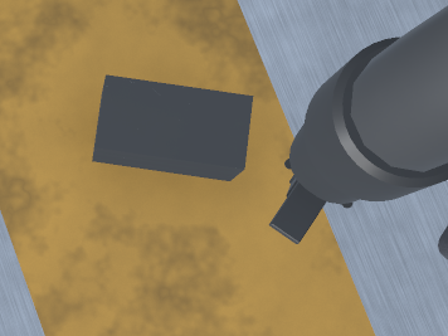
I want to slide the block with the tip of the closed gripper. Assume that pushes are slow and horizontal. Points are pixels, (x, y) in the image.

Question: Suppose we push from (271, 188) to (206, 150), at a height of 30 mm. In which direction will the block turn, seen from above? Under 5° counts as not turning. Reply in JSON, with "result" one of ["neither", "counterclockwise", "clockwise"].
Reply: {"result": "neither"}

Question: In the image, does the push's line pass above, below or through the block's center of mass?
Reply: Through it

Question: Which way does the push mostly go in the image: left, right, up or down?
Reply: left
